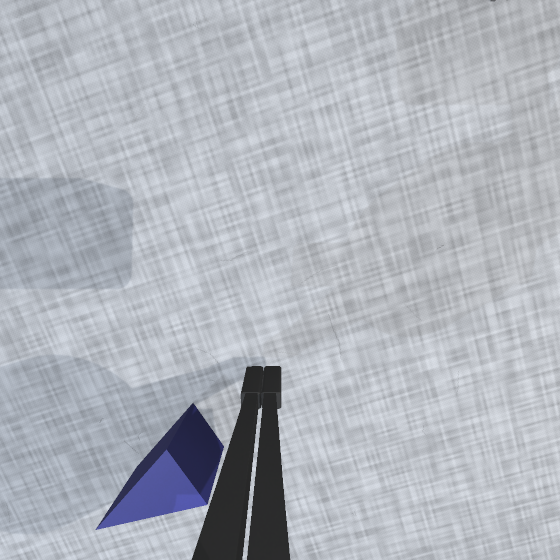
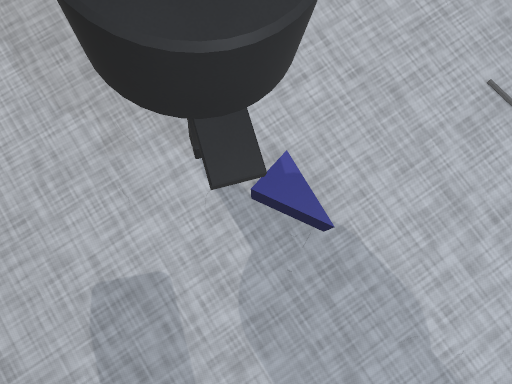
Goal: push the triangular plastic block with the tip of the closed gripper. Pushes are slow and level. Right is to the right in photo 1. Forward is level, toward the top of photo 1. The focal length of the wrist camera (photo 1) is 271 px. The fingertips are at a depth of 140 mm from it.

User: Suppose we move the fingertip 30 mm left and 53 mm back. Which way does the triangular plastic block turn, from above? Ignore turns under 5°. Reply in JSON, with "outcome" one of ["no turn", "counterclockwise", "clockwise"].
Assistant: {"outcome": "clockwise"}

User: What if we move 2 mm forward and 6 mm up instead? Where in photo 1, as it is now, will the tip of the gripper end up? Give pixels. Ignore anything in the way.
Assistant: (263, 374)

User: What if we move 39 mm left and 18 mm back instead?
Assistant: (190, 405)
